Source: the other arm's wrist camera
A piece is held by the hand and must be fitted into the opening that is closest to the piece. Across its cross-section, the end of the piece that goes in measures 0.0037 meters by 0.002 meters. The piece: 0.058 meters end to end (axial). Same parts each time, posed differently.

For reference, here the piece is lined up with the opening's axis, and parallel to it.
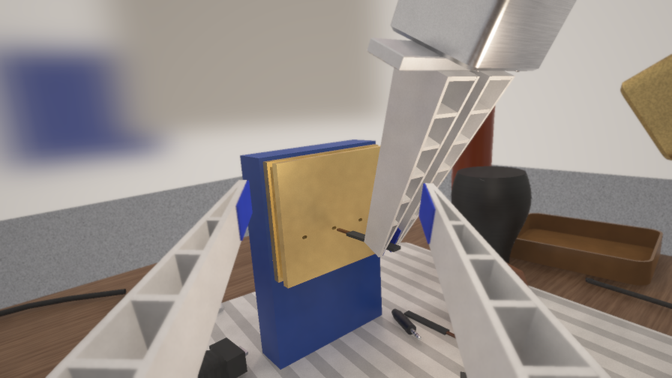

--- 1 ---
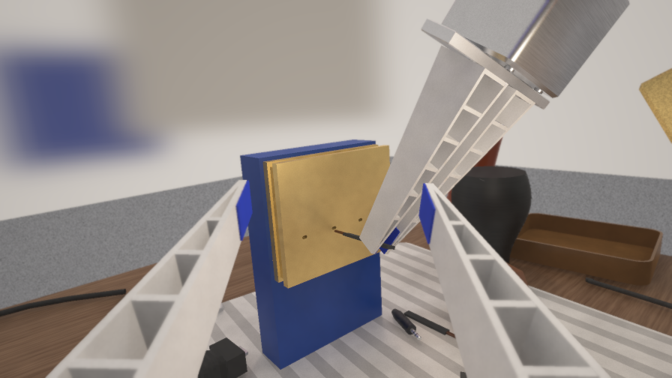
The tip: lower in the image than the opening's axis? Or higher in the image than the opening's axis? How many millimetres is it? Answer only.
1.7 mm lower

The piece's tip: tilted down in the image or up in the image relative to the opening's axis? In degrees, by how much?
1.3 degrees down
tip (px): [336, 231]

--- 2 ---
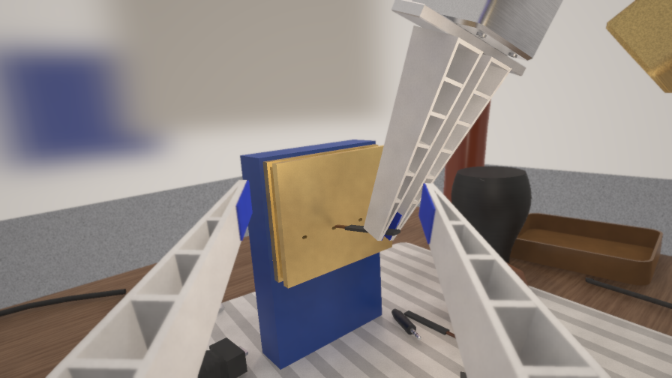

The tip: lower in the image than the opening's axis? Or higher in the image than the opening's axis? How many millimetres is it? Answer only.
1.9 mm higher

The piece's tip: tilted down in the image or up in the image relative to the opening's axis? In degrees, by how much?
7.7 degrees down
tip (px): [336, 226]

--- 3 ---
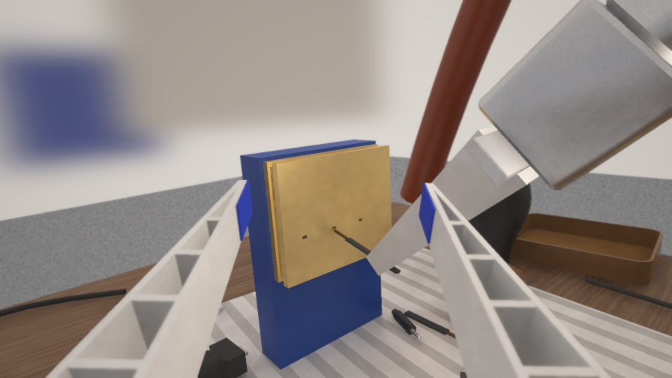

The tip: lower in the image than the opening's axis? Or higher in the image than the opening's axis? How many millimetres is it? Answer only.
1.7 mm lower

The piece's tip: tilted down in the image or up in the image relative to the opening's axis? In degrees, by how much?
12.6 degrees up
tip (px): [335, 230]

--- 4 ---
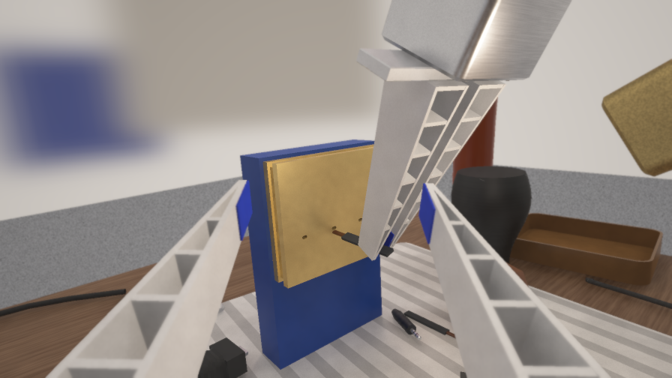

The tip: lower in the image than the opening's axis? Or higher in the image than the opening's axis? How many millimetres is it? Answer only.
2.7 mm lower

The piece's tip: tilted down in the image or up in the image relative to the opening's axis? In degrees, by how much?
1.0 degrees up
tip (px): [334, 231]

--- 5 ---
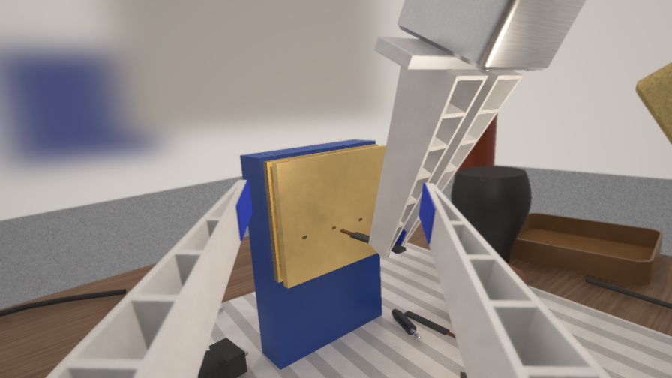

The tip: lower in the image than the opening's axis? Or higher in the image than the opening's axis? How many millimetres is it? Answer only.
0.0 mm

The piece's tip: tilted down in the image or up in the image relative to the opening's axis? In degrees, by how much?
0.2 degrees down
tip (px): [341, 230]
